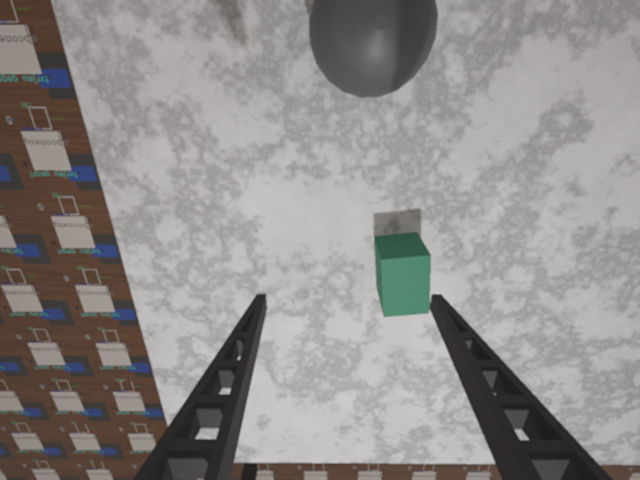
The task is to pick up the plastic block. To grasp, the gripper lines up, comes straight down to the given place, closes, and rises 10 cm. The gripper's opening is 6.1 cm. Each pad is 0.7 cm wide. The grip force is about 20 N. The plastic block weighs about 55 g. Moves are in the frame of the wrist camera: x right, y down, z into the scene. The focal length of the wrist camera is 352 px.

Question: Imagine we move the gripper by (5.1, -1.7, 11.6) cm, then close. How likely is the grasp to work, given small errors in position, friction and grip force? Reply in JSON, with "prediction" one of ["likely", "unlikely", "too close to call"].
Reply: {"prediction": "too close to call"}
